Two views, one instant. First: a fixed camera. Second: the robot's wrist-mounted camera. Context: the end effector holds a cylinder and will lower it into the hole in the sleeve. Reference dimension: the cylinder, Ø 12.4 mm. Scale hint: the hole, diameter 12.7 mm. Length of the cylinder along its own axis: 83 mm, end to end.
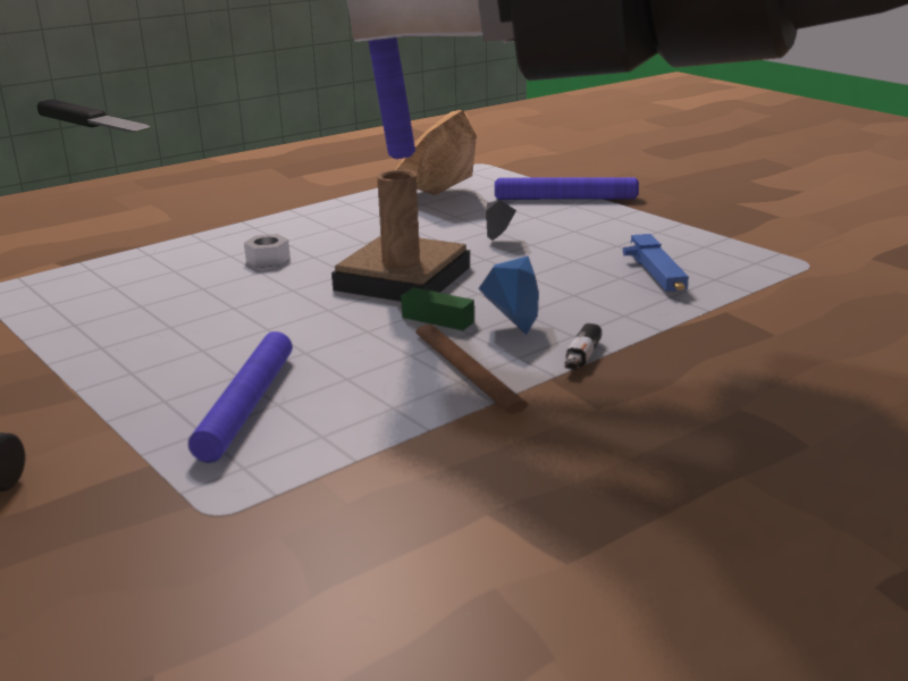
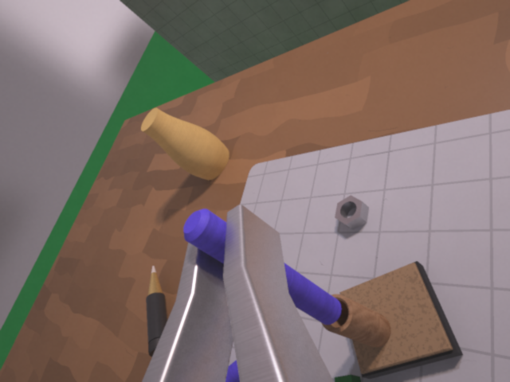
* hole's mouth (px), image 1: [396, 175]
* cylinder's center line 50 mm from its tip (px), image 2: [257, 264]
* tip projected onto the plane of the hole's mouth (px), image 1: [403, 174]
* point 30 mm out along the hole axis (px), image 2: [298, 297]
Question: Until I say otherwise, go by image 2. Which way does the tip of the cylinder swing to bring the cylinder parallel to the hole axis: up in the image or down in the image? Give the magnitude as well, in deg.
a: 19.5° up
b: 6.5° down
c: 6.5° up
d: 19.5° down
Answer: c
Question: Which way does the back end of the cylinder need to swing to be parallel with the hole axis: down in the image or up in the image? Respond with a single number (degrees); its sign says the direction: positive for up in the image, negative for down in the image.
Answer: -6.5
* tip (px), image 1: [402, 156]
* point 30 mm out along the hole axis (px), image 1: [393, 107]
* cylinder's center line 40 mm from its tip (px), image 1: [386, 65]
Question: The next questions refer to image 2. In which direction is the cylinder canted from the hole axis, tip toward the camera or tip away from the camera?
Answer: toward
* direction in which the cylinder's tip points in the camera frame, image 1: [0.15, 0.92, 0.37]
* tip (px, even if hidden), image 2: [331, 312]
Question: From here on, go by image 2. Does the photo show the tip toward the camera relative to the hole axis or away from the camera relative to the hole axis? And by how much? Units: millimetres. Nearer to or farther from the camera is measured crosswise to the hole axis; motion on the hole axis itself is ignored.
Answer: toward, 3.1 mm
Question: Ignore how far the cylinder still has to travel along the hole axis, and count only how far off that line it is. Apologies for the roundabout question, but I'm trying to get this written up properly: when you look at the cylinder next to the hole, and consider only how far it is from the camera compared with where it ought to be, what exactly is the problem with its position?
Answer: It's too close to the camera
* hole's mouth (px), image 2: [335, 312]
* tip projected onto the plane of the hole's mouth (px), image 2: [340, 316]
